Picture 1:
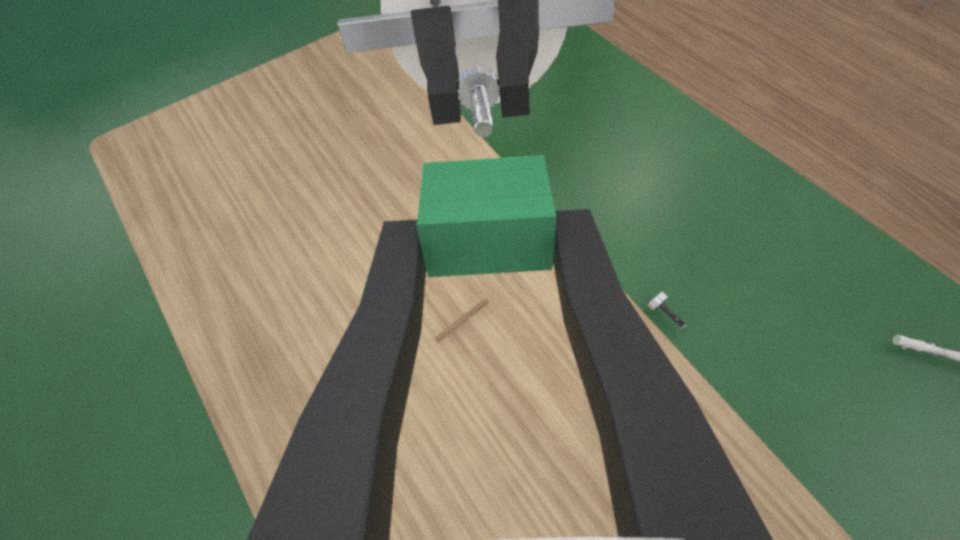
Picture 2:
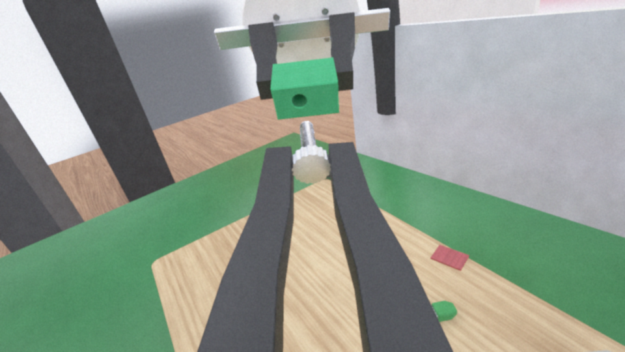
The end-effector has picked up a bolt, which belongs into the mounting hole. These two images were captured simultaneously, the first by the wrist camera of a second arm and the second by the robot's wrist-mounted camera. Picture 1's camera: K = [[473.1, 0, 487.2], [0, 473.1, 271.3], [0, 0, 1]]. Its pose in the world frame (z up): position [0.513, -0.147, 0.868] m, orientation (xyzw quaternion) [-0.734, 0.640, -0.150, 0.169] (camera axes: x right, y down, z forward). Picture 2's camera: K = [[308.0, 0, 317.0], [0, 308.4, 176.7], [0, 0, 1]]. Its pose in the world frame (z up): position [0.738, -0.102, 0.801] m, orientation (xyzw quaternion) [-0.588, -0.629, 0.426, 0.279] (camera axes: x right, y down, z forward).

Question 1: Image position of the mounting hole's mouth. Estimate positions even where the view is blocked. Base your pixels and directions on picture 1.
(497, 181)
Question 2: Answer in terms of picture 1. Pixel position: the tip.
(483, 129)
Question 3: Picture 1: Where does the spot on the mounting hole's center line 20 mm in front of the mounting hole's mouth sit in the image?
(494, 142)
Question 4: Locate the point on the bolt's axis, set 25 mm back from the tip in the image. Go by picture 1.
(478, 88)
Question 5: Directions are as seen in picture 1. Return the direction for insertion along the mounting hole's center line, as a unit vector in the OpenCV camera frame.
[0.03, 0.73, -0.68]
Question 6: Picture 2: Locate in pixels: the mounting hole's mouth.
(299, 101)
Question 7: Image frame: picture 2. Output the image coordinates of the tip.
(306, 126)
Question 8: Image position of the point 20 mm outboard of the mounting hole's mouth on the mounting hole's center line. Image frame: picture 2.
(300, 125)
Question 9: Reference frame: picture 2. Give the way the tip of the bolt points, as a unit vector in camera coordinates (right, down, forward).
[-0.10, -0.69, 0.72]
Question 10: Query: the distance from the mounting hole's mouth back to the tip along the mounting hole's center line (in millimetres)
24.1 mm
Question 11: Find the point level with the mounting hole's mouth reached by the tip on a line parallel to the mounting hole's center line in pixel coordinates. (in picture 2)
(304, 96)
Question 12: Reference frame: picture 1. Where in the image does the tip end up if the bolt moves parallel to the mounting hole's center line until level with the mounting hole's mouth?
(486, 175)
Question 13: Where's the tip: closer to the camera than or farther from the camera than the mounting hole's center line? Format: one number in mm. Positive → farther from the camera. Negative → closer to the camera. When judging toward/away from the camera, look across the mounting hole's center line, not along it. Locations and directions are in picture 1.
-2.3
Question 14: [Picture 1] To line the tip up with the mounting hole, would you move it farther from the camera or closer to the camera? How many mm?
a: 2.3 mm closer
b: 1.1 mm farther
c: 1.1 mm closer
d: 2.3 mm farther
d
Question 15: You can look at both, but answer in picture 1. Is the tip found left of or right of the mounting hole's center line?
left
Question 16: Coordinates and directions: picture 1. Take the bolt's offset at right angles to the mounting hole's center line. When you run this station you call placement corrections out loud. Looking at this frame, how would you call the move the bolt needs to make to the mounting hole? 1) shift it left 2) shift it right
2
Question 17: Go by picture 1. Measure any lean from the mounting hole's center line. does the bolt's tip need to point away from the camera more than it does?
no
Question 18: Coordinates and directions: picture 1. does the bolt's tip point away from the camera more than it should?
yes
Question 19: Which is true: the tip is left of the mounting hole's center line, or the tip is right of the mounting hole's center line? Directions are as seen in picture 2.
right
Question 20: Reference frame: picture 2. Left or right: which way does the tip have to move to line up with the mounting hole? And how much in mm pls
left, 2.7 mm
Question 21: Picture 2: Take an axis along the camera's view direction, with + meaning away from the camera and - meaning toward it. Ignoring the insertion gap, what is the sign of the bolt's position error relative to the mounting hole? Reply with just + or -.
-
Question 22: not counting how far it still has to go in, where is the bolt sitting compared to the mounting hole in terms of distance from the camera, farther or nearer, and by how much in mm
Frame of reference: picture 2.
nearer, 2.6 mm
